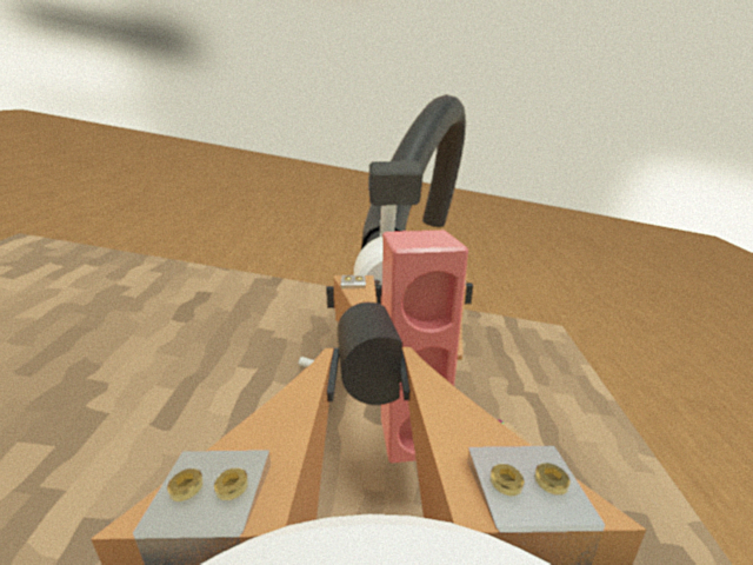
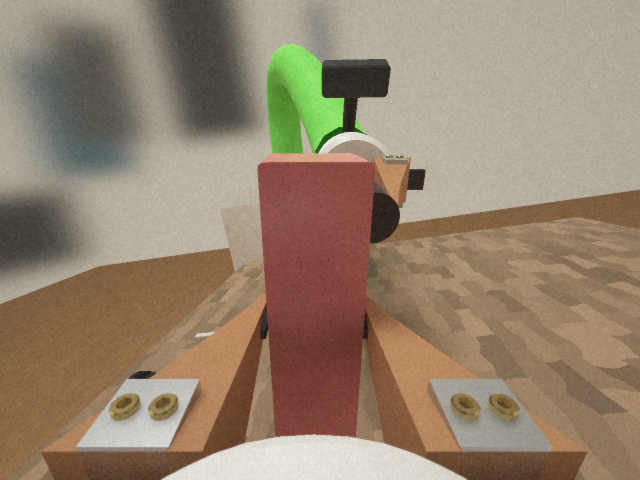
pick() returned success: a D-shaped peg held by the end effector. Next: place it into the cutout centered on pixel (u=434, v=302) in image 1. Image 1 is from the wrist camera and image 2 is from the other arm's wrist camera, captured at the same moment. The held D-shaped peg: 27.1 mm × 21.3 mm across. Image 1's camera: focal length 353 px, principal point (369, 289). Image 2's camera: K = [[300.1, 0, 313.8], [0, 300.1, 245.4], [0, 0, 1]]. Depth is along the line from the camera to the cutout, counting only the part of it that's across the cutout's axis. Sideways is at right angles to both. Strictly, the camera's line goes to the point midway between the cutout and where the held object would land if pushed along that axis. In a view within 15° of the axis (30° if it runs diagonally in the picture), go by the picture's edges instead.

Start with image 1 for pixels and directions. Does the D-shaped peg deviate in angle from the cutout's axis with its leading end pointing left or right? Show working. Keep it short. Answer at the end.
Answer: Leading end at (367, 330)
30 mm back along its center line: (377, 363)
If it were straight, that would be at (374, 369)
The difference has a component of 4.8 px right
At about 2.71 px/mm, that's 4.8 / 2.71 = 1.8 mm
Its rear end leans asin(1.8 / 30) = 3° that way, so its leading end points left
So: left

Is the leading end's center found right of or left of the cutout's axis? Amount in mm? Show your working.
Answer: Leading end at (367, 330), cutout at (434, 302)
Gap along the axis ≈ 13.6 mm
Pushed straight in, it lands at (364, 316)
Its miss has a component of 70.0 px left
Scale that way ≈ 2.07 px/mm
Offset = 70.0 / 2.07 = 33.8 mm
So: left, 33.8 mm

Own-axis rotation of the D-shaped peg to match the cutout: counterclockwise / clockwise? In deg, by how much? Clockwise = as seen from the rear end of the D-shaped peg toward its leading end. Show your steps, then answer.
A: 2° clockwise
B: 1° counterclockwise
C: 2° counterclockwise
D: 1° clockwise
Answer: Across its leading end, its midline runs from (343, 330) to (390, 329)
Matched to the cutout, that would run from (343, 331) to (390, 328)
So it's rolled about 2° clockwise
So: C

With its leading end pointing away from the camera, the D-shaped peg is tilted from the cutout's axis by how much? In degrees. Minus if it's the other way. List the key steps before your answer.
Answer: Leading end at (367, 330)
30 mm back along its center line: (377, 363)
If it were straight, that would be at (374, 369)
The difference has a component of 4.4 px towards the camera
At about 2.3 px/mm, that's 4.4 / 2.3 = 1.9 mm
Its rear end leans asin(1.9 / 30) = 4° that way, so its leading end points away from the camera
So: 4
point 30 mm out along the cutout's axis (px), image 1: (454, 333)
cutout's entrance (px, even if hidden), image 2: (305, 216)
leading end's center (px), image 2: (373, 219)
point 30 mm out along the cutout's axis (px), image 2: (304, 201)
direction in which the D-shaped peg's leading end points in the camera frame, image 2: [0.08, 0.44, -0.90]
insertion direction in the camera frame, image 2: [0.05, 0.36, -0.93]
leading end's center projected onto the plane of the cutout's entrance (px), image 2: (380, 227)

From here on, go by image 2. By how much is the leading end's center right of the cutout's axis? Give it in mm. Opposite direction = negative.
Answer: 28.0
